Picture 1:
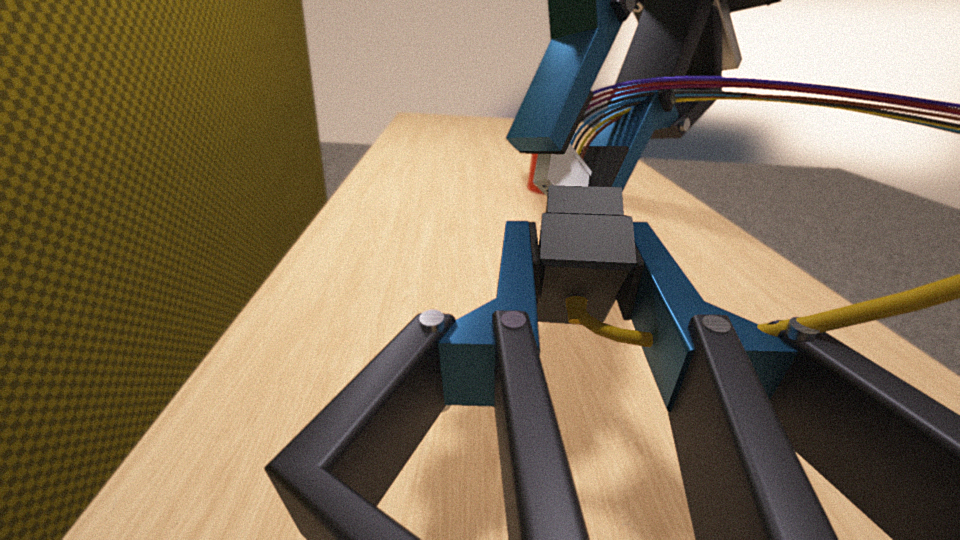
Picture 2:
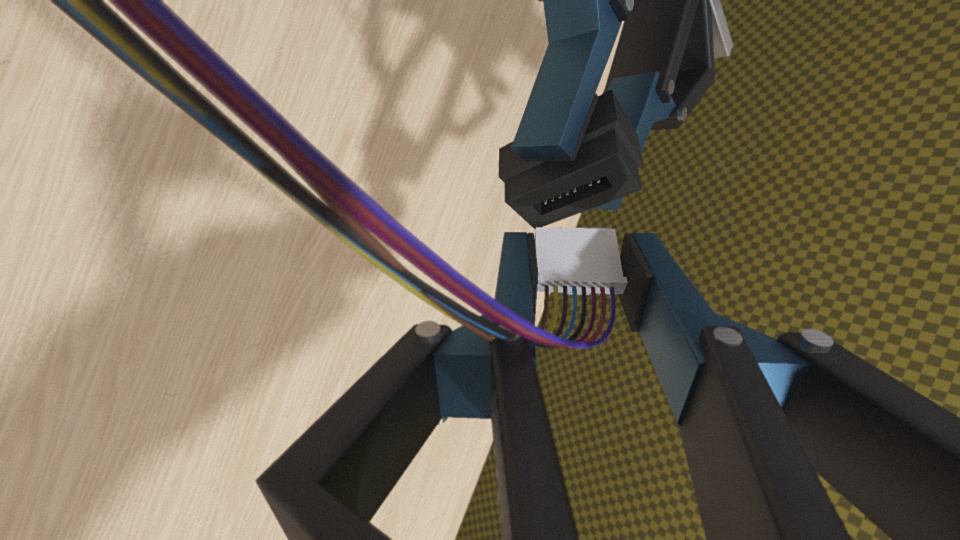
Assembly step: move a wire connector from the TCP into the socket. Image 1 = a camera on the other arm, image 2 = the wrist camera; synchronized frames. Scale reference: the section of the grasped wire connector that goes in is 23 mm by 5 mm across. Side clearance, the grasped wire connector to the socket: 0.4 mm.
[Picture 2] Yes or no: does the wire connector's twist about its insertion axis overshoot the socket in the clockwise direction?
Yes
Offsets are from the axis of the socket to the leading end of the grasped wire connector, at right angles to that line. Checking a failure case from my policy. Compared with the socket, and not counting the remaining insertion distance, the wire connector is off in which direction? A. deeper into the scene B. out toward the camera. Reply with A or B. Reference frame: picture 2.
A
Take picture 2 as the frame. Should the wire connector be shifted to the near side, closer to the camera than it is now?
Yes
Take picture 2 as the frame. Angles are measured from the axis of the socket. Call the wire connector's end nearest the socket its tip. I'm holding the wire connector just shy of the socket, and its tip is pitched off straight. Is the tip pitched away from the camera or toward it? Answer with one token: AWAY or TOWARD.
AWAY
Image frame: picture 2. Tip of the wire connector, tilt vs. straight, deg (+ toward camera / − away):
-6.9°
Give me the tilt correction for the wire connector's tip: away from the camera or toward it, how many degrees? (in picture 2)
Toward the camera, 6.9°
